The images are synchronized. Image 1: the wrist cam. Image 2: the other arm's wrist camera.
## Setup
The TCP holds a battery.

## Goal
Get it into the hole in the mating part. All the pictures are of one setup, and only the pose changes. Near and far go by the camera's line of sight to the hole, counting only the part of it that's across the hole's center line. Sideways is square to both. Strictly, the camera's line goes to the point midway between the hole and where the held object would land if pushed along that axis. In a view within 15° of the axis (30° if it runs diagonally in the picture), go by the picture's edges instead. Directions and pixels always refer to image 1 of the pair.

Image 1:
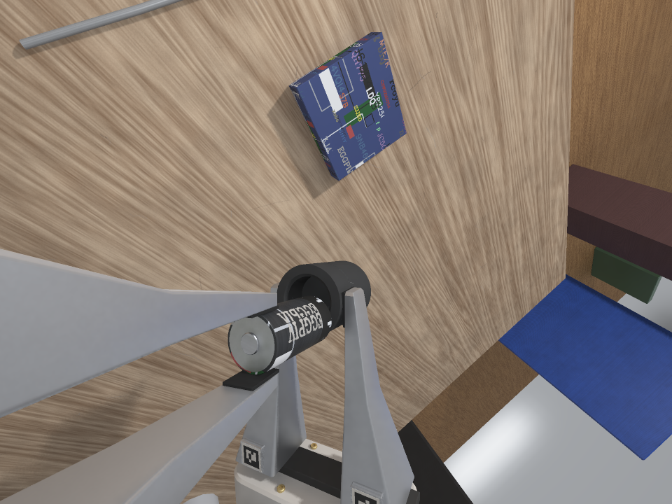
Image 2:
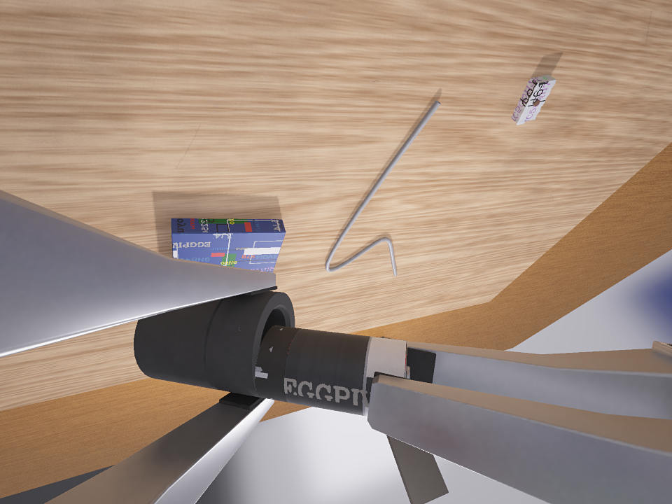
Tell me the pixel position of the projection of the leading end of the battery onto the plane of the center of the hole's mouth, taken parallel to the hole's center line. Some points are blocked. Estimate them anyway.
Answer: [312, 318]
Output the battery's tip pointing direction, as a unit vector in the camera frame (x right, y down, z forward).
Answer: [0.44, 0.01, 0.90]

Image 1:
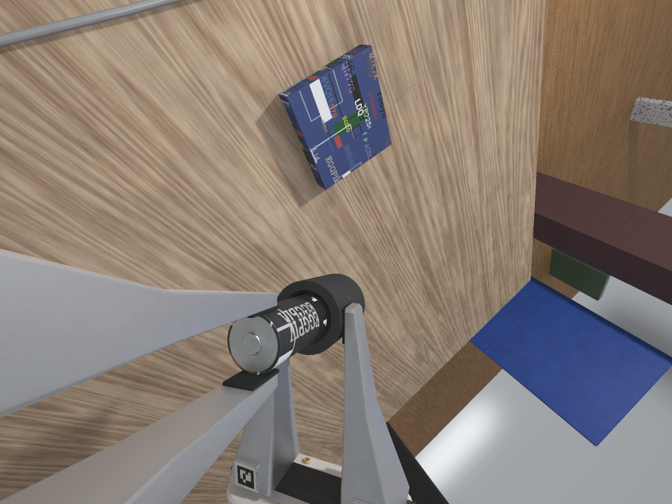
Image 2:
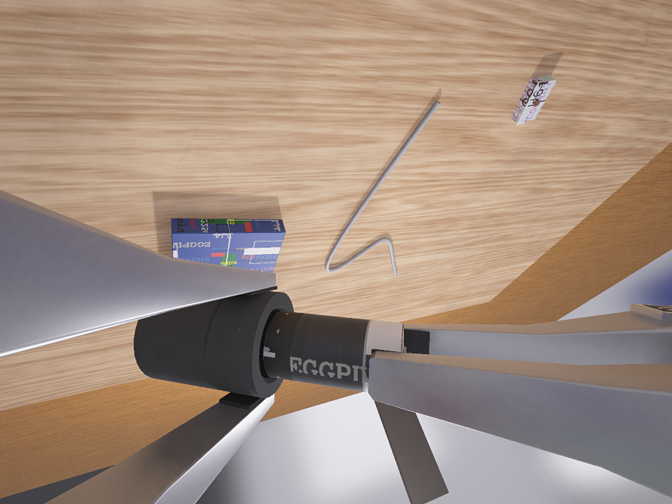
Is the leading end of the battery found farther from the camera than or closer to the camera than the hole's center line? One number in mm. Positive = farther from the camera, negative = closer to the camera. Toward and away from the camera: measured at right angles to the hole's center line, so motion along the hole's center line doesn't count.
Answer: +0.1
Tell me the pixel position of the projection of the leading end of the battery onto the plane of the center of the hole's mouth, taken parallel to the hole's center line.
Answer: [305, 318]
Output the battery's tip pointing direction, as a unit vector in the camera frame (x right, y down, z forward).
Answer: [0.36, 0.00, 0.93]

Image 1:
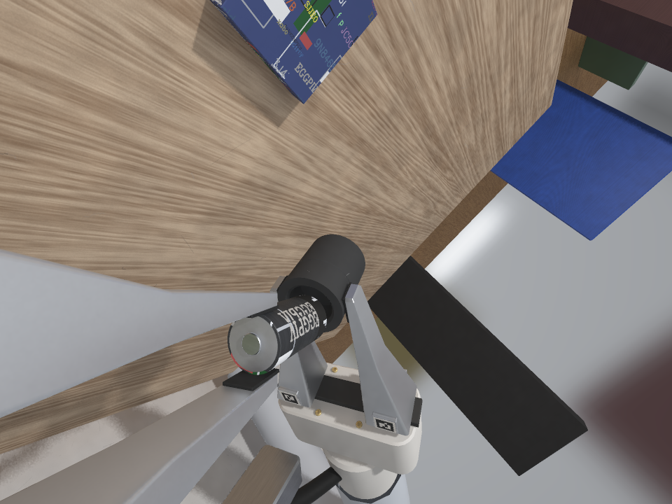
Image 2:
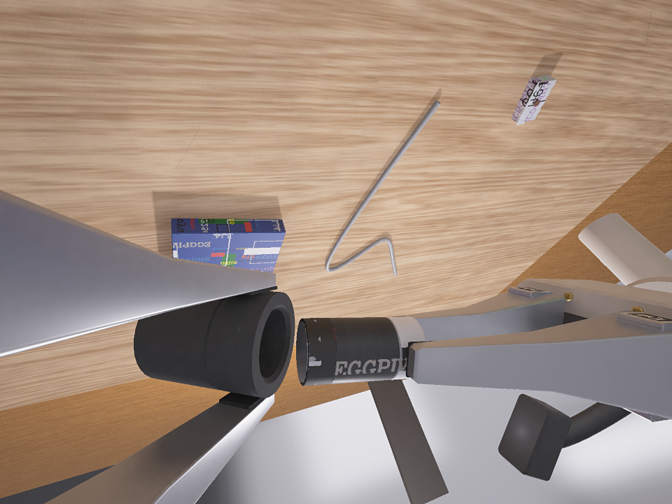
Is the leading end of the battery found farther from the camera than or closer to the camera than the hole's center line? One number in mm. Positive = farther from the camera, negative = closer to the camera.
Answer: -1.9
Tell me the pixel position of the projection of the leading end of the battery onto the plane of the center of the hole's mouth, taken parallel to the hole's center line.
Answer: [312, 305]
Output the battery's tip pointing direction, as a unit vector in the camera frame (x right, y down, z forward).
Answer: [0.36, 0.00, 0.93]
